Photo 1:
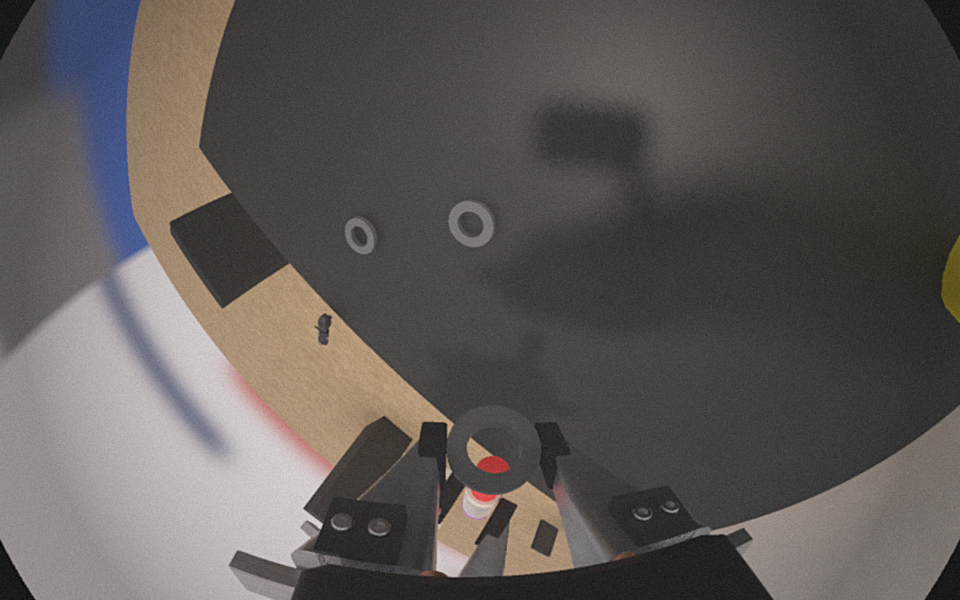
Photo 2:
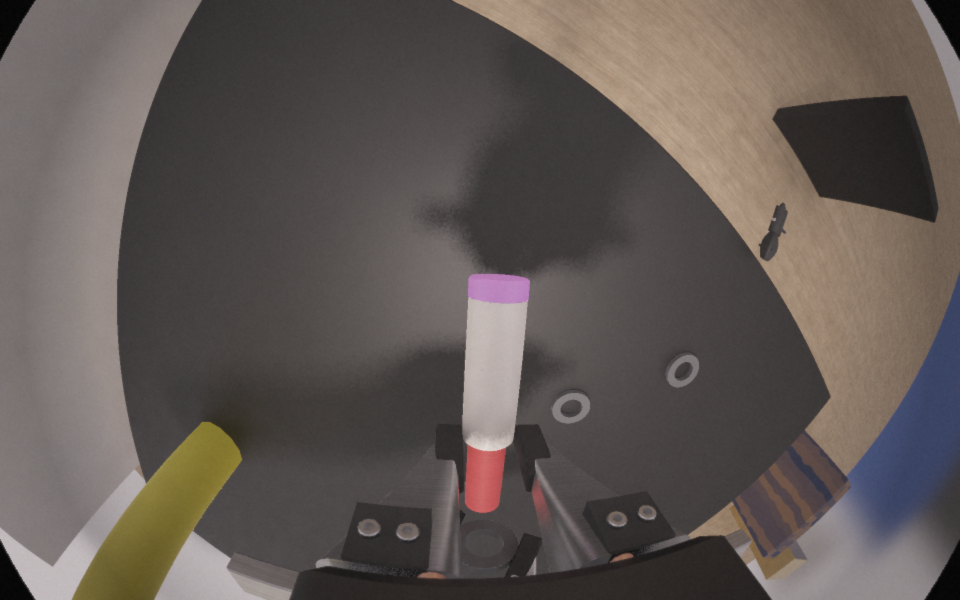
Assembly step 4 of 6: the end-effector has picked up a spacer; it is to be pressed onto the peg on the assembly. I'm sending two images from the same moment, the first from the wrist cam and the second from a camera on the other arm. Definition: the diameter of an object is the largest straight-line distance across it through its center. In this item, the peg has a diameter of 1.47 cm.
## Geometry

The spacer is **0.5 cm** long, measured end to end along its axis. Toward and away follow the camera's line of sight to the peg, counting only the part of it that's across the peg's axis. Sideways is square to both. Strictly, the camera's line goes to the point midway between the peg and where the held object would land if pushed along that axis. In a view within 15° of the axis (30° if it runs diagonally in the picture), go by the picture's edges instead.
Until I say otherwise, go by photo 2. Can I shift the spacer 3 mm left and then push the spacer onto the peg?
Yes. It's already straight, so go ahead.
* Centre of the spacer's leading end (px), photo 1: (493, 451)
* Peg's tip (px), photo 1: (492, 471)
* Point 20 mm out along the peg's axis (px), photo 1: (498, 458)
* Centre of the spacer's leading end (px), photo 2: (484, 542)
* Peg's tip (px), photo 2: (482, 500)
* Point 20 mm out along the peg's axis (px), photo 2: (479, 529)
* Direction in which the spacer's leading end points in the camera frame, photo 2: [0.06, -0.98, -0.18]
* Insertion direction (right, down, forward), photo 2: [0.06, -0.98, -0.18]
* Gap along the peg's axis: 29 mm
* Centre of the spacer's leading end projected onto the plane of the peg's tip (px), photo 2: (488, 503)
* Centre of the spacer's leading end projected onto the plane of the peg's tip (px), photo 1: (485, 472)
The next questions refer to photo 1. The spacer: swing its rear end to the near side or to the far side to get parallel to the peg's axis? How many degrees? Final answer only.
0 degrees
